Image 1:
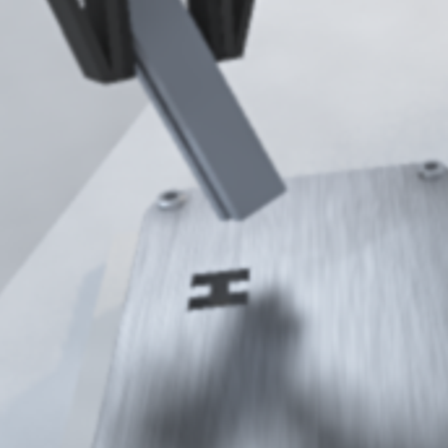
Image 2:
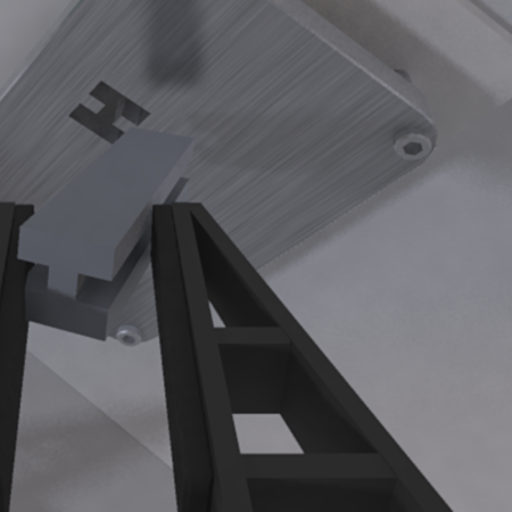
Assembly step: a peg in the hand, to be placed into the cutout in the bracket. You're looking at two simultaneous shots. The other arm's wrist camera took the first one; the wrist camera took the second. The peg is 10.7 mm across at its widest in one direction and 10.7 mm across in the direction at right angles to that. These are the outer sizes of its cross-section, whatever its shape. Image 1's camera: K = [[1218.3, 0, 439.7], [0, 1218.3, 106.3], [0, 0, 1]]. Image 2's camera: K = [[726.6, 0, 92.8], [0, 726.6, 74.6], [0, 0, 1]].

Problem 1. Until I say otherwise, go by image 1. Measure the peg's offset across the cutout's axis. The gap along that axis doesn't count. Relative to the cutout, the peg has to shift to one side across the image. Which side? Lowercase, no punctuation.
left
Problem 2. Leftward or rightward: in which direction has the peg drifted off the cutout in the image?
Rightward
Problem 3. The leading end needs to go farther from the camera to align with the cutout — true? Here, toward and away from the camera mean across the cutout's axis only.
No
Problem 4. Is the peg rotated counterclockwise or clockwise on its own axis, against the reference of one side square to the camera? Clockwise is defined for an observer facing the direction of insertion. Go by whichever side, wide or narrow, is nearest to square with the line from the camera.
Counterclockwise
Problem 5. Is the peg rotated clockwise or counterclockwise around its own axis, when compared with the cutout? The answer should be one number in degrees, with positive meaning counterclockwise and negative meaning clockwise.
35
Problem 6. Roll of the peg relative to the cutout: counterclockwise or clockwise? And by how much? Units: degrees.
35 degrees counterclockwise
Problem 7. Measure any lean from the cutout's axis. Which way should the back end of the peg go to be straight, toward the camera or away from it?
Toward the camera, by 20°.
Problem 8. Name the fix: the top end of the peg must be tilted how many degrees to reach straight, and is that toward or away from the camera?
20 degrees toward the camera
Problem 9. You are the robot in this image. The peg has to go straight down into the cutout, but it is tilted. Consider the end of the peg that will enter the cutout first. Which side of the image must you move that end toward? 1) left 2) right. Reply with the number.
1
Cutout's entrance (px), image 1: (219, 288)
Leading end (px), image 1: (253, 205)
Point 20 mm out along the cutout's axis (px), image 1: (200, 198)
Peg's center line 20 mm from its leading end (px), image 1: (200, 112)
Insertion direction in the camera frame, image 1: [0.08, 0.87, 0.49]
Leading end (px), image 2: (159, 163)
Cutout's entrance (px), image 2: (108, 114)
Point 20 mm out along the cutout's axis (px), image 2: (87, 192)
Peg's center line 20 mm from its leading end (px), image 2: (127, 202)
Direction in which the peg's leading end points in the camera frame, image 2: [0.31, -0.16, 0.94]
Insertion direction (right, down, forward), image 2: [0.19, -0.59, 0.79]
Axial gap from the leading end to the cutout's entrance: 12.6 mm
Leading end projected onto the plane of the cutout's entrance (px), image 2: (167, 115)
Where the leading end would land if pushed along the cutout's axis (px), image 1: (263, 260)
